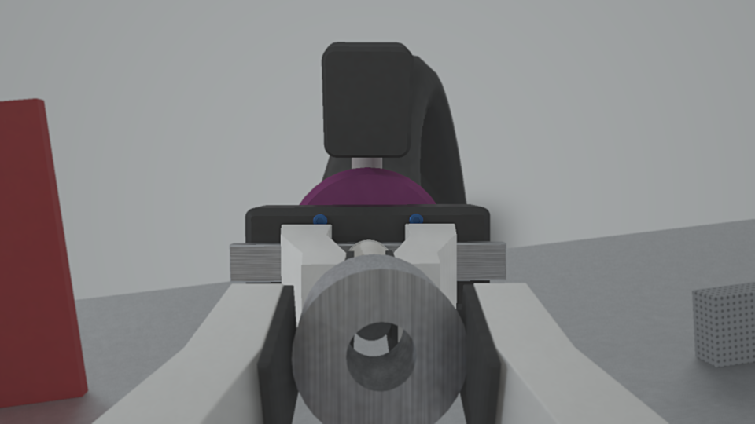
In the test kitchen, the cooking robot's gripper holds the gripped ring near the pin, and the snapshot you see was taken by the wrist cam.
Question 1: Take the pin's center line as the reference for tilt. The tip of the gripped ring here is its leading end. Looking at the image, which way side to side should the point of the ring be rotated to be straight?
Right
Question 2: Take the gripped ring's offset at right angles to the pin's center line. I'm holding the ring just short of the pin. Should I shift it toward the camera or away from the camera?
I should shift it toward the camera.
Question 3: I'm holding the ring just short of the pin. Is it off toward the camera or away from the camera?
It's off away from the camera.
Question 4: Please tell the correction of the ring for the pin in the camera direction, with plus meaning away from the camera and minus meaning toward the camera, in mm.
-1.0 mm
